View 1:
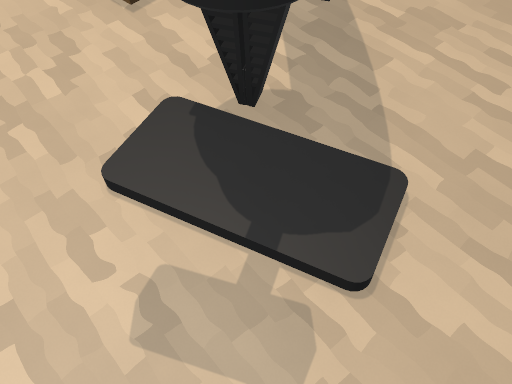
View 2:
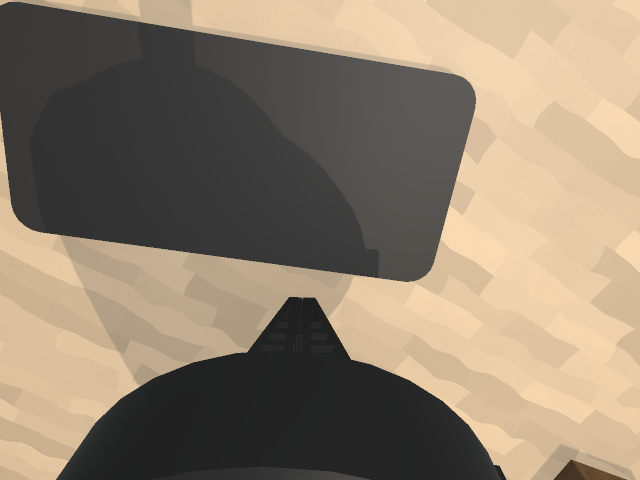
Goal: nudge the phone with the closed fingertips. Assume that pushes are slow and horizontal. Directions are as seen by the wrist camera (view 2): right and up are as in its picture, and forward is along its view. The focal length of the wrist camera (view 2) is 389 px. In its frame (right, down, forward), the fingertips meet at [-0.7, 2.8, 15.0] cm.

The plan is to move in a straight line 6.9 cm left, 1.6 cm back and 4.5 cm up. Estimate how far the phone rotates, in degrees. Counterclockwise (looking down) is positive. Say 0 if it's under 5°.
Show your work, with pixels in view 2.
The push goes from [302, 313] to [100, 190].
In view 2, it goes mostly left.
The center of mass is at [237, 156].
The push's line passes below the center of mass.
Pushing left, below the center of mass, turns it clockwise.
Answer: -15

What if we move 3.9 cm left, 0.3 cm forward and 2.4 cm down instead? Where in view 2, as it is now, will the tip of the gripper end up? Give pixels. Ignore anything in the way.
[202, 372]
